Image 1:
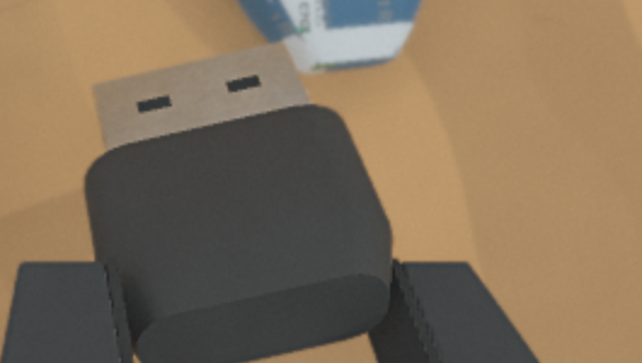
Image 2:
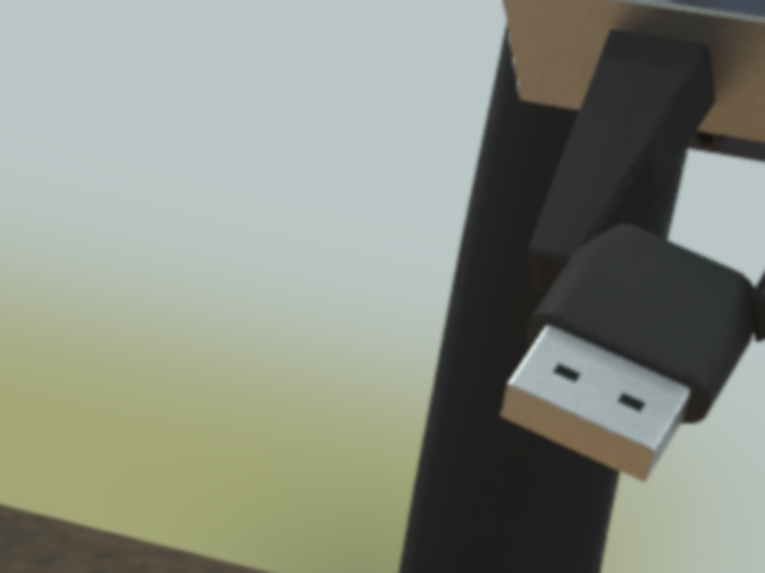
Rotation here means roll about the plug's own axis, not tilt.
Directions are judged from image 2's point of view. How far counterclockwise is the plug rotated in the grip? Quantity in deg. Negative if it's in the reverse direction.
-17
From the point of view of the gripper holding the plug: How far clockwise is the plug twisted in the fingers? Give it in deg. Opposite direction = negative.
-17
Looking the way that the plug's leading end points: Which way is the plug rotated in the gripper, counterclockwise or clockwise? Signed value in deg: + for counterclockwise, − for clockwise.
17
